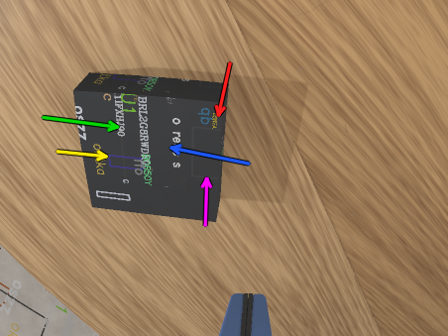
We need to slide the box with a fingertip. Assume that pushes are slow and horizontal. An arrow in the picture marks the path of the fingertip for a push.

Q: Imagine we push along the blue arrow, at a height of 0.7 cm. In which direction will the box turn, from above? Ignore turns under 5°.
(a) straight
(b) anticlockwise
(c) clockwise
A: a
